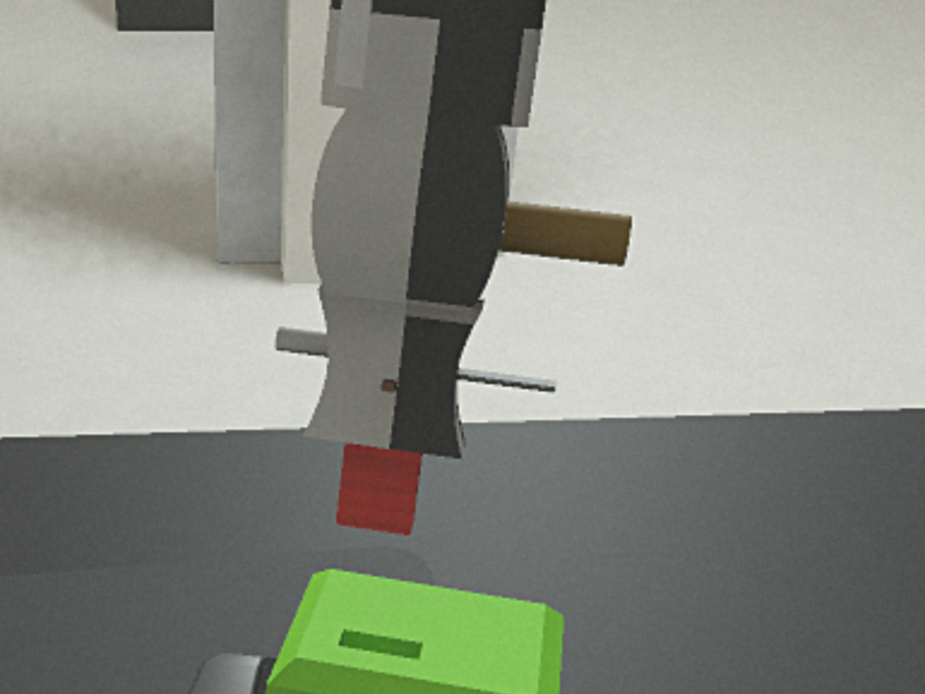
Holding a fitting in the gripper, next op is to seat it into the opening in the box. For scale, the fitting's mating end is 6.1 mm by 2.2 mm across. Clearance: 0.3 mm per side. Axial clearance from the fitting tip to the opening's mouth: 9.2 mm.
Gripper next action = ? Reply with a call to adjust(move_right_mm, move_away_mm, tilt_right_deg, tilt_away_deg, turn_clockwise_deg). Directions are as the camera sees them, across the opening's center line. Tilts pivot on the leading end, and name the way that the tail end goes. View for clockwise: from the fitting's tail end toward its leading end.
adjust(1.6, -2.9, -1, -6, 1)
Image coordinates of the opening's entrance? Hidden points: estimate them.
[380, 644]
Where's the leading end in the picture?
[374, 526]
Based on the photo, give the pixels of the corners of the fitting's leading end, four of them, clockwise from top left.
[339, 516], [413, 527], [410, 536], [335, 524]
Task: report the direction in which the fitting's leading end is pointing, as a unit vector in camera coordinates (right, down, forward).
[-0.10, 0.95, 0.29]
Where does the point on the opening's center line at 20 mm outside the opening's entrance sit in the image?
[406, 418]
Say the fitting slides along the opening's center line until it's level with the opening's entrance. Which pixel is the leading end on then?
[363, 624]
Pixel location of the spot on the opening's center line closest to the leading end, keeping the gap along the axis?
[392, 544]
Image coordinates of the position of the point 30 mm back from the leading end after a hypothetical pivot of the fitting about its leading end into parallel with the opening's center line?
[414, 158]
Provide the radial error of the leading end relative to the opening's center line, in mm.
3.3 mm
